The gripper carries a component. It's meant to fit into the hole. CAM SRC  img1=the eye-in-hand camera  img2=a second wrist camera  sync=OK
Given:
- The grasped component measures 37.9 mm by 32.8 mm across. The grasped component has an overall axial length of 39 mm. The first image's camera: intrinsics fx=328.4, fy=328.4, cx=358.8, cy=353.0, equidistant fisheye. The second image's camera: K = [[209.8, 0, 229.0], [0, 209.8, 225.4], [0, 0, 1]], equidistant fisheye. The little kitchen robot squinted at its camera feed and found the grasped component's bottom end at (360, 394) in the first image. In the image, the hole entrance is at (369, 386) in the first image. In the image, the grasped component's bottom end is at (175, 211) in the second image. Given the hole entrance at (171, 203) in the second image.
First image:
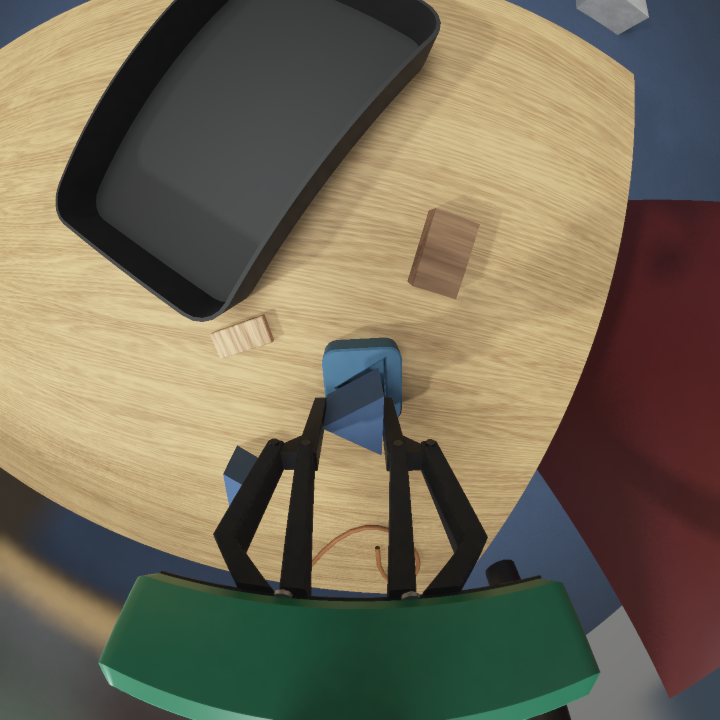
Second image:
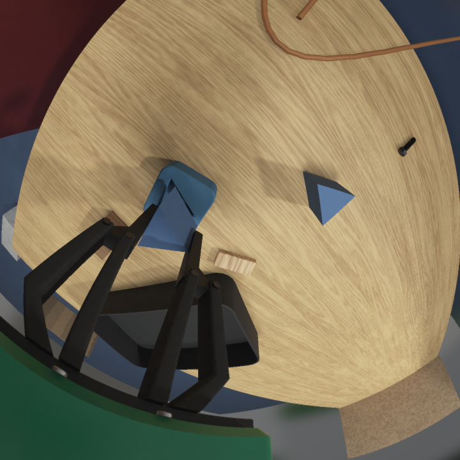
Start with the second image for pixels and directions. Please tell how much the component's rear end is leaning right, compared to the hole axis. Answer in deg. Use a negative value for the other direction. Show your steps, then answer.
Leading end at (175, 211)
30 mm back along its center line: (164, 229)
If it were straight, that would be at (164, 229)
The difference has a component of 0.0 px left
At about 1.32 px/mm, that's 0.0 / 1.32 = 0.0 mm
Its rear end leans asin(0.0 / 30) = 0° that way
Final answer: 0
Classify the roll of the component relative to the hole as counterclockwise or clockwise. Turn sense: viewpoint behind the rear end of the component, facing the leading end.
Clockwise
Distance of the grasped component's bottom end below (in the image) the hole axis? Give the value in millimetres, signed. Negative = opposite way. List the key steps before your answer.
Leading end at (175, 211), hole at (171, 203)
Gap along the axis ≈ 10.6 mm
Pushed straight in, it lands at (178, 206)
Its miss has a component of 2.9 px down in the image
Scale that way ≈ 1.06 px/mm
Offset = 2.9 / 1.06 = 2.7 mm
Final answer: 2.7
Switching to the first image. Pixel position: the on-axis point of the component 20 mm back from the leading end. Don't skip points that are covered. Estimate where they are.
(361, 410)
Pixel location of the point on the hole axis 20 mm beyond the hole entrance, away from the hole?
(371, 400)
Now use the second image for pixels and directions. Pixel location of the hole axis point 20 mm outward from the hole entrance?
(165, 213)
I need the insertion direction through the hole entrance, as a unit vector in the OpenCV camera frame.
[0.03, -0.48, 0.88]
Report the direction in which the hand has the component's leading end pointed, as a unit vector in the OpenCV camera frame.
[0.03, -0.48, 0.88]
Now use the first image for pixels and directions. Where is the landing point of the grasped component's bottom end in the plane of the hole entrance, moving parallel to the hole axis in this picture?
(360, 387)
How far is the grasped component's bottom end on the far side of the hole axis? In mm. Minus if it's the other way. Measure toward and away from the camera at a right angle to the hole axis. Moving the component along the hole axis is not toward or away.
0.6
